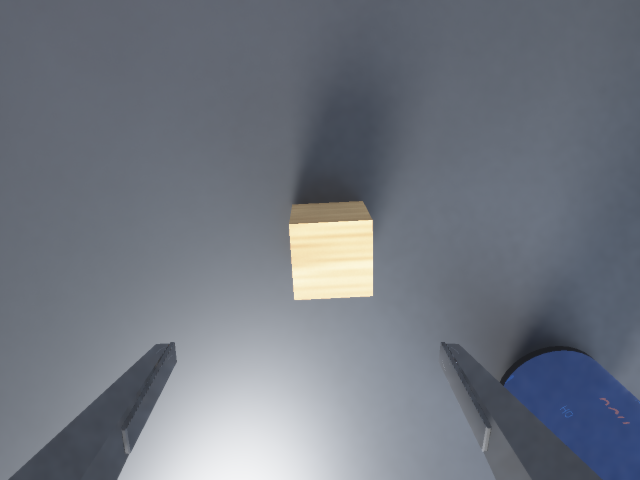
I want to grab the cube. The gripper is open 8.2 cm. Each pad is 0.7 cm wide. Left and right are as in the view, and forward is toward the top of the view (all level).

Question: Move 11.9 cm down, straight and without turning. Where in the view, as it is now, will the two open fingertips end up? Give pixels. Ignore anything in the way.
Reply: [237, 235] and [380, 236]

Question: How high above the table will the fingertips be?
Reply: -1.7 cm

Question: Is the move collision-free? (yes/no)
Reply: no

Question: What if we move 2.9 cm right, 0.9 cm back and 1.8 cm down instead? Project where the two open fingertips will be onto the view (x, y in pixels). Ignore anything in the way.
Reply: [275, 343] and [502, 343]

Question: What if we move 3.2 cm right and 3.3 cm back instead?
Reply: [281, 435] and [523, 433]
